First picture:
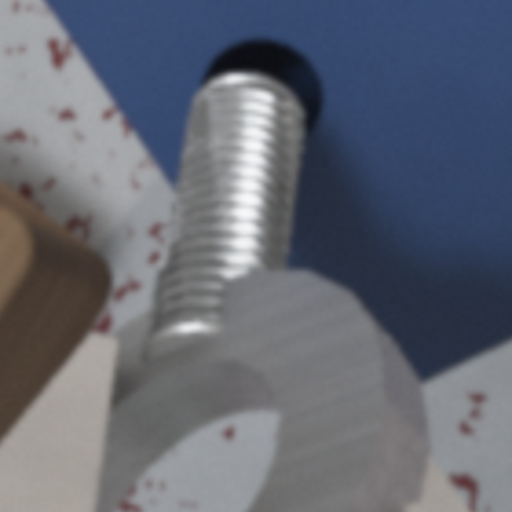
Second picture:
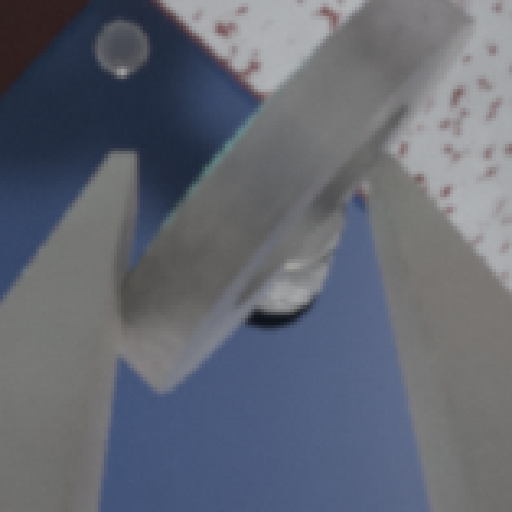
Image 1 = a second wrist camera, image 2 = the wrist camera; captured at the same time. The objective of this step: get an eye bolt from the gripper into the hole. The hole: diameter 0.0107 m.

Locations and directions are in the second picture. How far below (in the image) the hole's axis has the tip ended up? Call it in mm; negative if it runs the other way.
-1.4
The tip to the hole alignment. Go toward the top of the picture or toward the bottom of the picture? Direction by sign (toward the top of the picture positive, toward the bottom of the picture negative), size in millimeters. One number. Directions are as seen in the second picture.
-1.4
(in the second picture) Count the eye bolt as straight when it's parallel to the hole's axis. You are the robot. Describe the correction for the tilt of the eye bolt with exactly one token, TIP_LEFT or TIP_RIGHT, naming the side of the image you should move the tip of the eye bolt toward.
TIP_LEFT
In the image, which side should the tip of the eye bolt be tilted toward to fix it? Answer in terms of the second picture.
Left
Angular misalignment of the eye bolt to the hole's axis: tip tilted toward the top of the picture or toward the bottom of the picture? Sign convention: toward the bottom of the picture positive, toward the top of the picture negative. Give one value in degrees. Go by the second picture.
17
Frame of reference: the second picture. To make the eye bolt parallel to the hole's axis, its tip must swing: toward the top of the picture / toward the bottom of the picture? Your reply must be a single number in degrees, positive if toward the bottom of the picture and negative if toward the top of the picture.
-17
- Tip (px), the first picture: (248, 115)
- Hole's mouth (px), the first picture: (261, 96)
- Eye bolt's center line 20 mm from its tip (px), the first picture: (220, 280)
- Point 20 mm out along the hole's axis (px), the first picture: (240, 194)
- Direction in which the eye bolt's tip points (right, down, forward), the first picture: [0.13, -0.61, 0.79]
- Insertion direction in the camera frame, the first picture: [0.11, -0.34, 0.93]
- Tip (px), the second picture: (277, 262)
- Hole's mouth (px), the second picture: (268, 274)
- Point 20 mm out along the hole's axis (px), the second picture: (287, 312)
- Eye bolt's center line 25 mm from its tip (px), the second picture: (285, 217)
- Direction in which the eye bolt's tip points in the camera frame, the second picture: [0.00, 0.38, 0.93]
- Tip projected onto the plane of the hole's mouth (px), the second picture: (275, 260)
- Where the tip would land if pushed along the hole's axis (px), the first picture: (249, 109)
